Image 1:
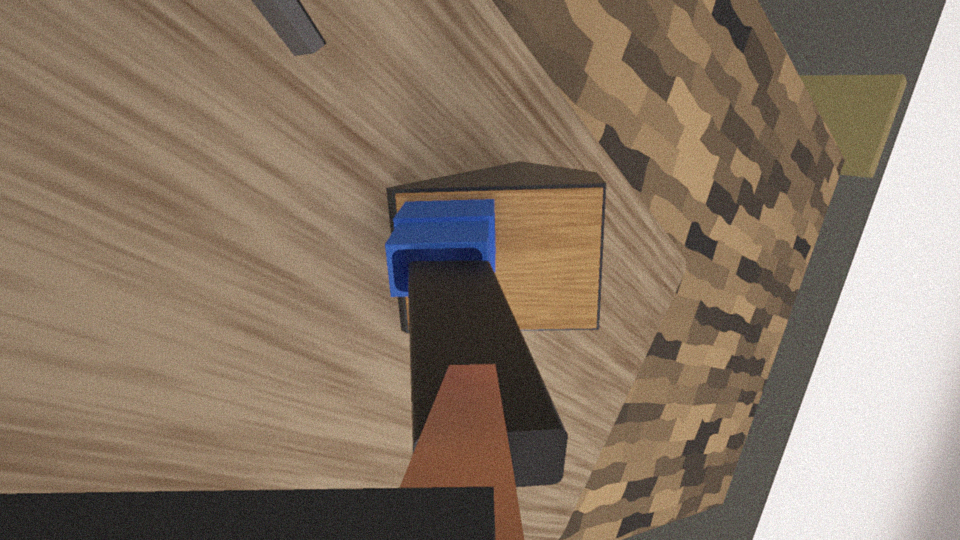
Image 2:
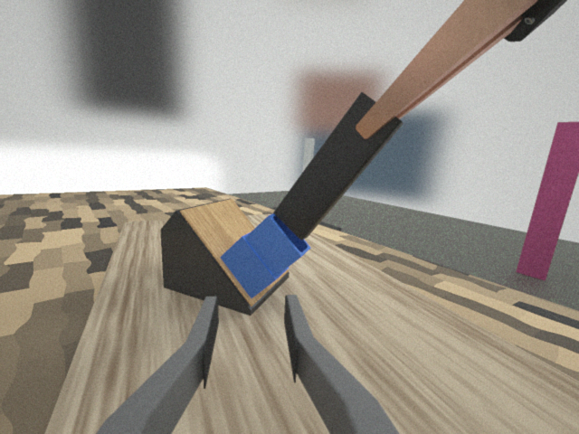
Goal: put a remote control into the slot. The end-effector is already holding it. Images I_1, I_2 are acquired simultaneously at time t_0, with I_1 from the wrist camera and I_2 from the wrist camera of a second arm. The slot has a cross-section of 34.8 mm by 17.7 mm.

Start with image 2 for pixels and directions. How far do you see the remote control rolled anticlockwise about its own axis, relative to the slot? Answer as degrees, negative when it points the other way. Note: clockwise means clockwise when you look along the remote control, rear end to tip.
-5
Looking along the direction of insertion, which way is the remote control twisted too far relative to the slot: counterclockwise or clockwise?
clockwise
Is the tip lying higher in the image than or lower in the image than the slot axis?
higher
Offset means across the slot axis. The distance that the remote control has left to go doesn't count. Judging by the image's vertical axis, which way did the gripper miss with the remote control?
Up
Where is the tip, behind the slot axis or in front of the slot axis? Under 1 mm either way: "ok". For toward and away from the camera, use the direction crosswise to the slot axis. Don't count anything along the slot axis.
behind
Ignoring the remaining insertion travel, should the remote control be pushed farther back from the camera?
No.
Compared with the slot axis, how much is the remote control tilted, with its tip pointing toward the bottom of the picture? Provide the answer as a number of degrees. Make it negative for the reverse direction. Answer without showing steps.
10
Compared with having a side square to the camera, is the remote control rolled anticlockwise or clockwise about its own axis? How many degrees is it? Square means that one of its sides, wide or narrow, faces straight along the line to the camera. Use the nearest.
clockwise, 14°
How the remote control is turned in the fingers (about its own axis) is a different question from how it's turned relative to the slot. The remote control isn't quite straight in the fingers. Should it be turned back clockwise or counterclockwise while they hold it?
It should be turned back counterclockwise, 5 degrees.
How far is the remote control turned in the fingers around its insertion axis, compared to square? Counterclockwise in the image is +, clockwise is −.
-5°
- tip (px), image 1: [449, 278]
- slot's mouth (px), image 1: [437, 270]
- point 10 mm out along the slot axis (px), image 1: [434, 280]
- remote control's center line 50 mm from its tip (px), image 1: [463, 340]
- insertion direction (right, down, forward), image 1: [0.03, -0.37, 0.93]
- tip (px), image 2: [290, 224]
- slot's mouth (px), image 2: [290, 232]
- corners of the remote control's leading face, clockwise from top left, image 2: [272, 212], [281, 209], [308, 236], [301, 240]
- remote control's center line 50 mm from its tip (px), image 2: [330, 173]
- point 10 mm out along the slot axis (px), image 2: [299, 224]
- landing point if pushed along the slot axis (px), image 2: [288, 226]
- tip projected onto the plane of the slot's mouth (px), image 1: [450, 275]
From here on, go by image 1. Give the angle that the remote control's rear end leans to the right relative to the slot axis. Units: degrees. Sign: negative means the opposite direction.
9
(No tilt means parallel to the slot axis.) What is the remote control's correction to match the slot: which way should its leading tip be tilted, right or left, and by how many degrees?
Right, 9 degrees
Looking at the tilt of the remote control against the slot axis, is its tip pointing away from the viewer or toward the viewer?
away
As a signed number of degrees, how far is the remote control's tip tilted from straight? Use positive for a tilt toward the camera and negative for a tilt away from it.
-3°
